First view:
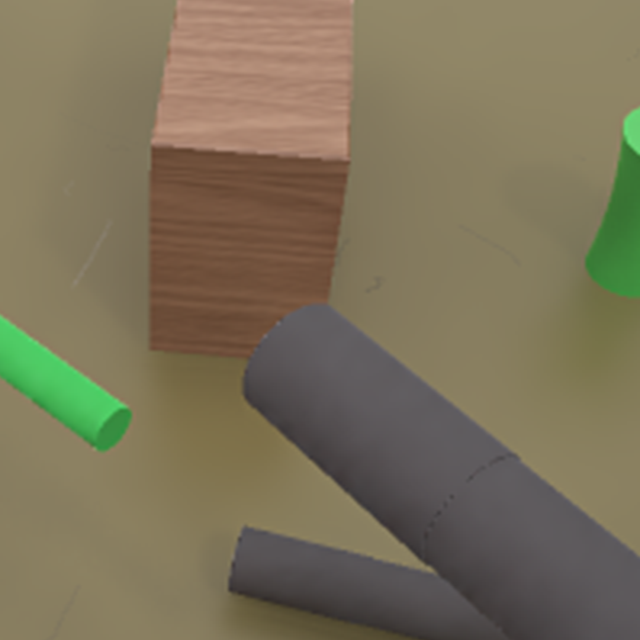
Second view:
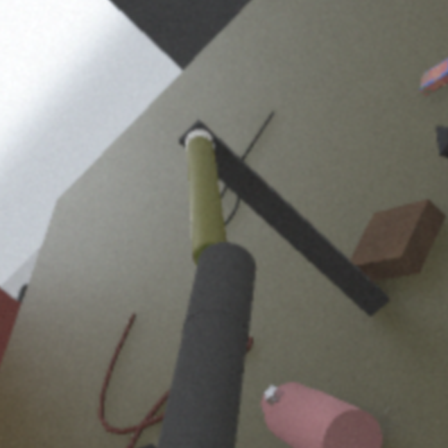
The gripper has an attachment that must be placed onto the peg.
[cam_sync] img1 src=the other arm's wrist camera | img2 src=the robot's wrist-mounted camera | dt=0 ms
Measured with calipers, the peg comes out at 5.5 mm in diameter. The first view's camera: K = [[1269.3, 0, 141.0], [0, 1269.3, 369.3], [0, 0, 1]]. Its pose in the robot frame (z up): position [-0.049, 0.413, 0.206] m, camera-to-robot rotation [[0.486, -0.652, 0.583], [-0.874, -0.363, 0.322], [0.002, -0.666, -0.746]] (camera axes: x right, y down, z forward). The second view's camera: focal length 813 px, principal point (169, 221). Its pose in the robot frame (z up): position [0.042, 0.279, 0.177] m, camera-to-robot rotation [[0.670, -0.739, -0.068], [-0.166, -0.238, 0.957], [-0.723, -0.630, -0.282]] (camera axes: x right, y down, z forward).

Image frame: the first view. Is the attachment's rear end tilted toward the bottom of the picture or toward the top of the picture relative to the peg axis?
Down

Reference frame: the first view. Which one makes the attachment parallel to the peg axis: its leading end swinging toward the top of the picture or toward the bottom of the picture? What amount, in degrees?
7 degrees down

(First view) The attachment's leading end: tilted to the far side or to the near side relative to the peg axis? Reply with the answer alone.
Far side

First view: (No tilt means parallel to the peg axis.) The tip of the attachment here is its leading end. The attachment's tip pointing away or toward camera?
away

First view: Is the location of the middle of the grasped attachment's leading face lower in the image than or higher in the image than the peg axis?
Higher

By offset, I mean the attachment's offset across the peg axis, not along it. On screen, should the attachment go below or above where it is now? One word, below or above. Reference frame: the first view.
below
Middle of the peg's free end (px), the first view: (113, 429)
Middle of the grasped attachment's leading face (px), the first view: (289, 354)
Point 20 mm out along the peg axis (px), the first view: (262, 538)
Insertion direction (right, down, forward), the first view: [-0.73, -0.51, 0.45]
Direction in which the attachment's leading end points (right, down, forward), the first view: [-0.60, -0.57, 0.56]
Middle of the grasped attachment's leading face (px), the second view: (226, 266)
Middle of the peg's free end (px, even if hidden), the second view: (216, 304)
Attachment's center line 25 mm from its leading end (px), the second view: (214, 338)
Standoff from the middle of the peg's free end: 12.0 mm
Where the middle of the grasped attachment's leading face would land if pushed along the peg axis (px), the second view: (223, 242)
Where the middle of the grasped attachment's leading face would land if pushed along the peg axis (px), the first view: (197, 296)

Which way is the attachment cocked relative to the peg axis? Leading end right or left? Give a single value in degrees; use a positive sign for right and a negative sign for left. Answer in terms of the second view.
9

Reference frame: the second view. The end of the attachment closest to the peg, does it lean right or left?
It leans right.
